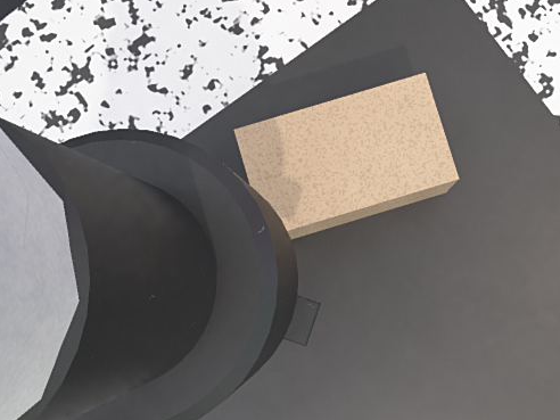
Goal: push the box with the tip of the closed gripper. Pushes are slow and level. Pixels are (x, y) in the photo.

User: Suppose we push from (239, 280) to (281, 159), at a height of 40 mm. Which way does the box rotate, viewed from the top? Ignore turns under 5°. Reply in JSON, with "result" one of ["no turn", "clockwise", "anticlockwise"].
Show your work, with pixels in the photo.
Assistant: In the photo, it goes mostly up.
The center of mass is at (347, 163). Projected to the push's height, it's at (346, 157).
The push's line passes left of the center of mass.
Pushing up, left of the center of mass, turns it clockwise.
Answer: {"result": "clockwise"}
